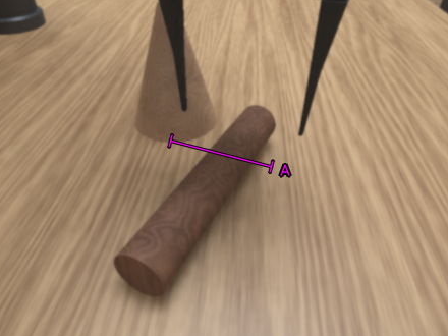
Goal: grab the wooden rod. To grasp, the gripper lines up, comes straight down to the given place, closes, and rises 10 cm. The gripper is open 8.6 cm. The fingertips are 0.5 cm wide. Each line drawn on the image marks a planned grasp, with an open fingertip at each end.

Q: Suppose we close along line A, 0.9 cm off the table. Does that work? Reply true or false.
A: true
